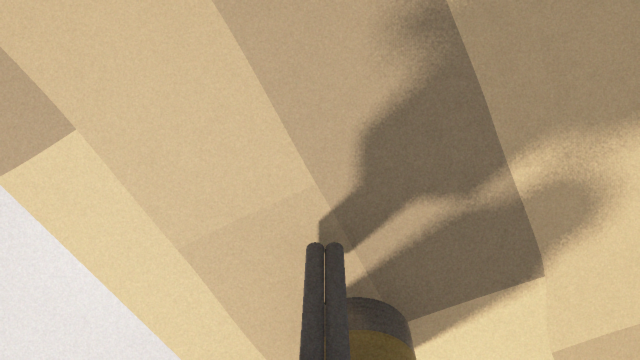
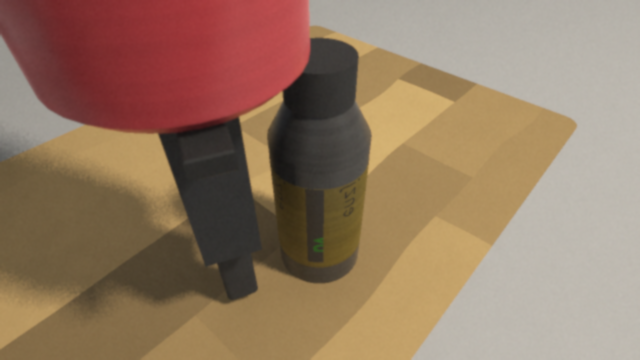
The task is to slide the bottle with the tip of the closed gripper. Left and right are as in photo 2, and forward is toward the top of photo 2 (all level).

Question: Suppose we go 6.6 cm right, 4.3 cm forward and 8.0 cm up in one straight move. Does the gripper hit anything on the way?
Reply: Yes
